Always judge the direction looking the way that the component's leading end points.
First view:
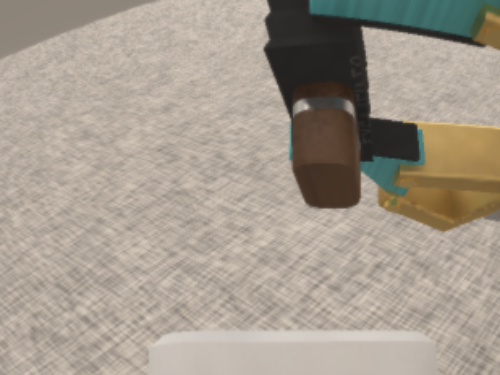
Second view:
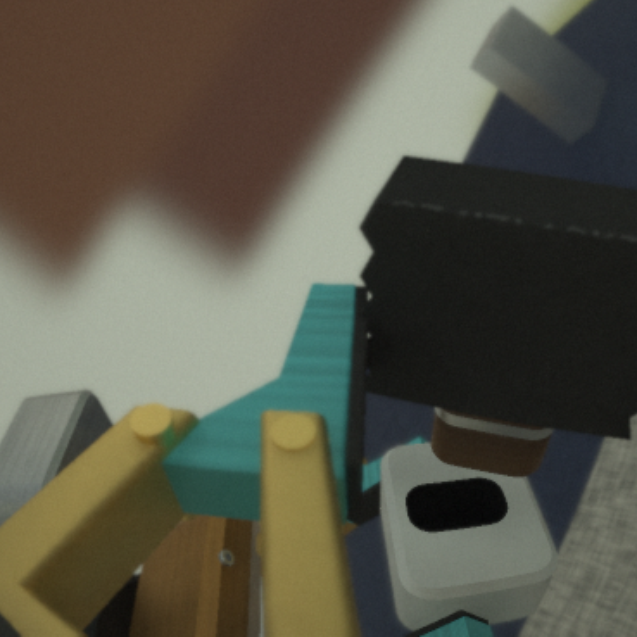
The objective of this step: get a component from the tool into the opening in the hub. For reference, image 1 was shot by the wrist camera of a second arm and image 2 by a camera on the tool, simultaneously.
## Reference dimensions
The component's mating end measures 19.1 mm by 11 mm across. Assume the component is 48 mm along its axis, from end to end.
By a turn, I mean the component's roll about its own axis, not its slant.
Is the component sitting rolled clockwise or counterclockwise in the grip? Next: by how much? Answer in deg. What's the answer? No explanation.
16.0° clockwise
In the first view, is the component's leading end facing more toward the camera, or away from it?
Toward
